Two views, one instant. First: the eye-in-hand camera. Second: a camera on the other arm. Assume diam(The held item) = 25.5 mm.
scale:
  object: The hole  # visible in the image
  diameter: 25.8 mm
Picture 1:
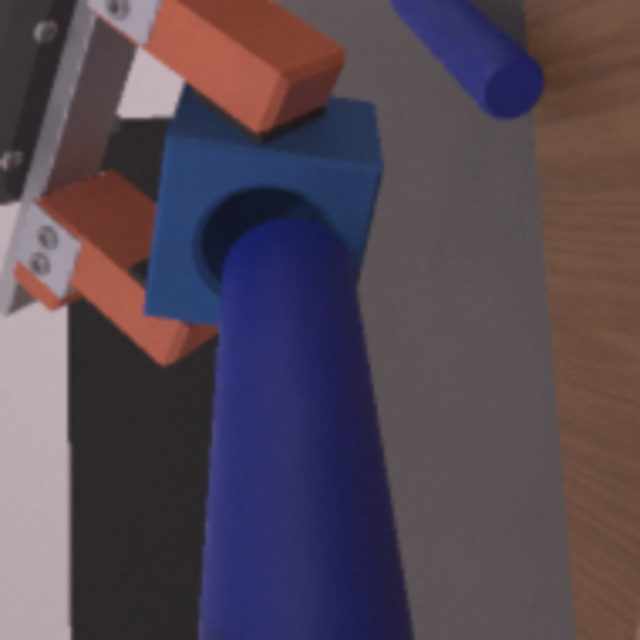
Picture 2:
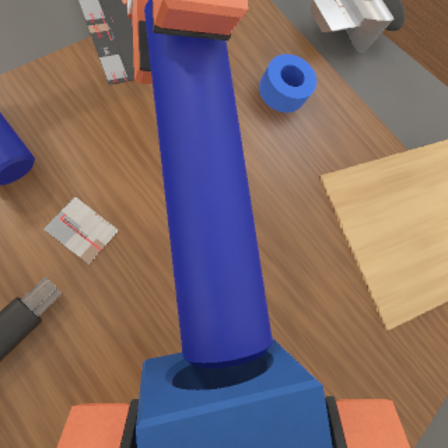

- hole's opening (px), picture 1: (266, 249)
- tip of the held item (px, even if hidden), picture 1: (288, 270)
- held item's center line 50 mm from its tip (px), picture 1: (297, 456)
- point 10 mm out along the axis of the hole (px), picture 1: (263, 278)
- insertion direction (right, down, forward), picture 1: [-0.02, -0.35, 0.94]
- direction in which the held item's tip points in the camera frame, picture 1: [-0.07, -0.35, 0.93]
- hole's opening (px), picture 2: (219, 365)
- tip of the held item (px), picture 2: (229, 354)
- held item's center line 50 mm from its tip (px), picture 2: (205, 180)
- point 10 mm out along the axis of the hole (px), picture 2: (215, 326)
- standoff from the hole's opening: 0.6 mm
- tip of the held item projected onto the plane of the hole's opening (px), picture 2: (229, 357)
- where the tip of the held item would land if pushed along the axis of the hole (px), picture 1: (288, 268)
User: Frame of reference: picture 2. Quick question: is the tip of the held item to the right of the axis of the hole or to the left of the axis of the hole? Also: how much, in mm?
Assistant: right, 2.8 mm
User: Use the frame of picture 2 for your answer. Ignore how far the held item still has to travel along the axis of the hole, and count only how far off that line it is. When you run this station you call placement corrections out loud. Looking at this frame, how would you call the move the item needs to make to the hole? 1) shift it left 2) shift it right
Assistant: 1
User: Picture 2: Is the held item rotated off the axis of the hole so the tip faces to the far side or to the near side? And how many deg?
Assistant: near side, 3°
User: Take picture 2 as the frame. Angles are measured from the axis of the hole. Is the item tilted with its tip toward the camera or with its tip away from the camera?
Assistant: It's tilted 3° with its tip toward the camera.
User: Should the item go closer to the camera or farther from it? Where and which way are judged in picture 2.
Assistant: Closer
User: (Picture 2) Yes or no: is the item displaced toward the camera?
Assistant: No
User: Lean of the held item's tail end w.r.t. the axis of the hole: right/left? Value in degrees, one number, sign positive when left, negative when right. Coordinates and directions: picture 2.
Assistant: 1
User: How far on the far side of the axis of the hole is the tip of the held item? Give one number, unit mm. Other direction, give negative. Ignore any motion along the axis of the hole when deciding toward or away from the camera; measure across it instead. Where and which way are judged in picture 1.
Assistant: 4.0
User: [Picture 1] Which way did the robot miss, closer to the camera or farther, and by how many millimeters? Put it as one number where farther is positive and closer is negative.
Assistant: +4.0 mm
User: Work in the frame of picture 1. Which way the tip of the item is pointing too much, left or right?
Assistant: It points too much to the left.
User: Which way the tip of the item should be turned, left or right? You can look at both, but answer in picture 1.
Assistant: It should be turned to the right.
